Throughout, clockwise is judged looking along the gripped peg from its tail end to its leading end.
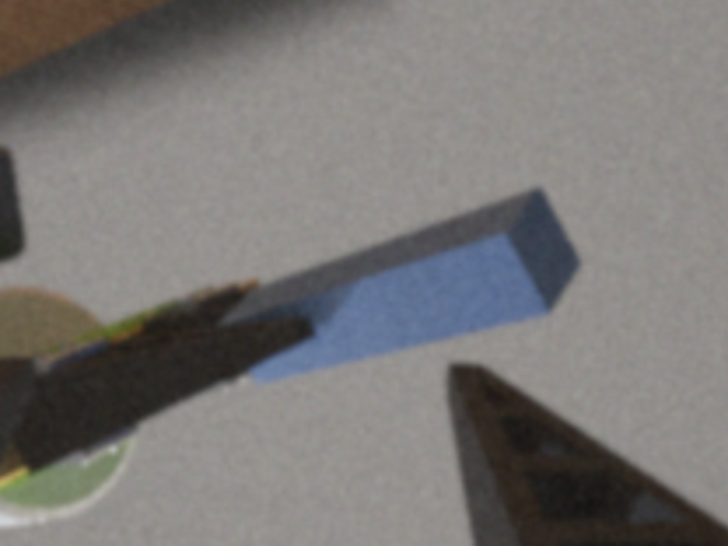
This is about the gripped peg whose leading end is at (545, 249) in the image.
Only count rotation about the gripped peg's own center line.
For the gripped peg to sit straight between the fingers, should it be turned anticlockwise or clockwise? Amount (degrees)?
16° anticlockwise
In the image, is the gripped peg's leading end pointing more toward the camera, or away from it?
toward
